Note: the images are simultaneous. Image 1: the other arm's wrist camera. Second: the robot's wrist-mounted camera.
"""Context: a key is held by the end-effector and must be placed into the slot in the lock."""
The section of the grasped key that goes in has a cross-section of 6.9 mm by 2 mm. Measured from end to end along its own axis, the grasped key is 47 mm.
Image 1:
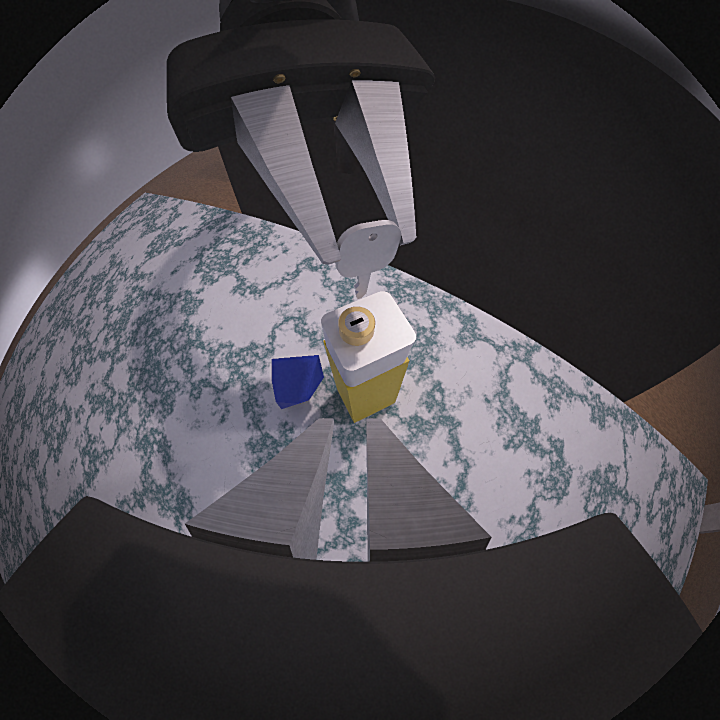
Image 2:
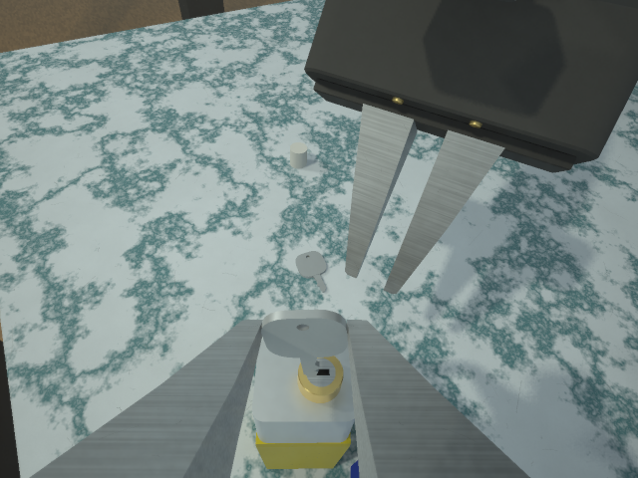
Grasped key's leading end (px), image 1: (358, 297)
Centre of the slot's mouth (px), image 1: (356, 321)
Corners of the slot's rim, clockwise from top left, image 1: (349, 322), (362, 317), (364, 321), (351, 326)
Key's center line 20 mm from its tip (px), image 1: (363, 270)
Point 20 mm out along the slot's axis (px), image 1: (357, 301)
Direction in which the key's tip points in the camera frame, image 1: [-0.12, 0.41, 0.90]
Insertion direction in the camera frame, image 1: [-0.02, 0.36, 0.93]
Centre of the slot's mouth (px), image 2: (320, 372)
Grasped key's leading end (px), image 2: (313, 374)
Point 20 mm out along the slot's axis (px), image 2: (323, 351)
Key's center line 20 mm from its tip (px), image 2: (308, 352)
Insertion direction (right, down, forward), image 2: [-0.06, 0.68, 0.73]
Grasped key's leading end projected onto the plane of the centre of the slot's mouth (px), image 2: (311, 386)
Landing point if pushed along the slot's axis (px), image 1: (358, 310)

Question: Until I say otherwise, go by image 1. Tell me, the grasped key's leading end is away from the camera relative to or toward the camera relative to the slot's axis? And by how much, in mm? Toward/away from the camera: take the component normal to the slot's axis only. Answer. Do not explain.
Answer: Away, 7.4 mm

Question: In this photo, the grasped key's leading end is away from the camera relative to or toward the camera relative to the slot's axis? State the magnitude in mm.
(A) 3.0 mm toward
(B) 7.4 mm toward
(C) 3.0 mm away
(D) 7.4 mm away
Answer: D

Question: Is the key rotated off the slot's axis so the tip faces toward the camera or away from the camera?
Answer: Toward

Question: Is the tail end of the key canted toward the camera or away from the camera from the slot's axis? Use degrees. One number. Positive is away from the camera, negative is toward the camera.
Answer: +3.7

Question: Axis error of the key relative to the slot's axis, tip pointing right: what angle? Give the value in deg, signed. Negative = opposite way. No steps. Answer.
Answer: -5.9

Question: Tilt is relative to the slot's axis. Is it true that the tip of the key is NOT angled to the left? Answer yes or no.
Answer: no
